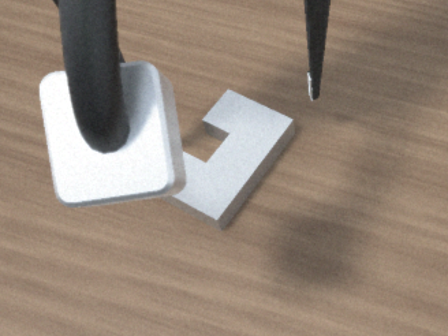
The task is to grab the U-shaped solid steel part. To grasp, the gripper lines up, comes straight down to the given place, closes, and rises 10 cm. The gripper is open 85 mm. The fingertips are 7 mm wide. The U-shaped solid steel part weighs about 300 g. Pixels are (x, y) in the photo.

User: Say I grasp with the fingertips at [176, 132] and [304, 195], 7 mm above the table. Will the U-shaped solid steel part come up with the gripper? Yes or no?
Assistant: Yes
